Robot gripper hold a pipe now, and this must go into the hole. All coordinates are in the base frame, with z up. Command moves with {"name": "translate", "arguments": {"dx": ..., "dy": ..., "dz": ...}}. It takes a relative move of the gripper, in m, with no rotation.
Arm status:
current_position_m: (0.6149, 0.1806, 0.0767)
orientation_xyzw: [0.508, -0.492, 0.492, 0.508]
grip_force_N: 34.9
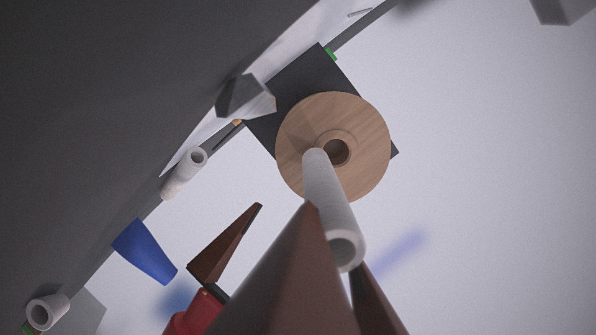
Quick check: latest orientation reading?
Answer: [0.508, -0.492, 0.492, 0.508]
